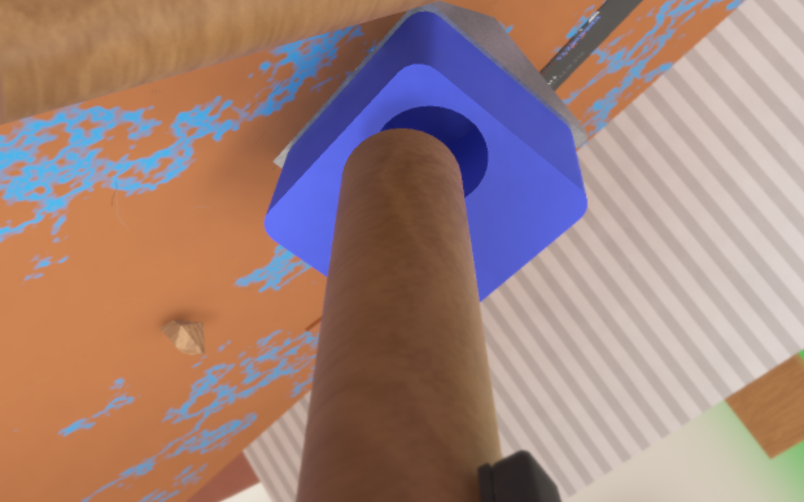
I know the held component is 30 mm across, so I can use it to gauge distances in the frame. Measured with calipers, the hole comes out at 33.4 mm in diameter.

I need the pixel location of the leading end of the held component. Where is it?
[401, 184]
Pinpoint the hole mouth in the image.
[430, 158]
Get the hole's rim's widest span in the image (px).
116 px
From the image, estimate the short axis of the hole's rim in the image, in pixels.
101 px
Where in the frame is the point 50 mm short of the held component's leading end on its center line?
[401, 294]
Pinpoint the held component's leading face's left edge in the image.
[341, 180]
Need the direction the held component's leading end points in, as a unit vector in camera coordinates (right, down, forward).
[0.00, -0.47, 0.88]
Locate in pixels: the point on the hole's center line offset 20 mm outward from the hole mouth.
[427, 195]
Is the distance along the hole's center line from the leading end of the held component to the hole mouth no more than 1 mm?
No
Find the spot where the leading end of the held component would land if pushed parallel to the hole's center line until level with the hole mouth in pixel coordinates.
[408, 123]
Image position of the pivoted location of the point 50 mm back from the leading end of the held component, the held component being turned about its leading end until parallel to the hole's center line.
[386, 313]
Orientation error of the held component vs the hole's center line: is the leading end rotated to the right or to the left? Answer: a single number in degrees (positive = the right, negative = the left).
-3
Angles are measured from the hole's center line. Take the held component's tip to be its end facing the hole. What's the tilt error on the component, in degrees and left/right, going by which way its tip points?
3° left
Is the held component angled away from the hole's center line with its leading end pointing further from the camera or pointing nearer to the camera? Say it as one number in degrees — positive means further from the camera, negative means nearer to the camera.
6
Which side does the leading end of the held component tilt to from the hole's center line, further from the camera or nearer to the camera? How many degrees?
Further, 6°
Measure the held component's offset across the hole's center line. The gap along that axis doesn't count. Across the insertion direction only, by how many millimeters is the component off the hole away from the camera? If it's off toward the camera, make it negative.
-10.6 mm
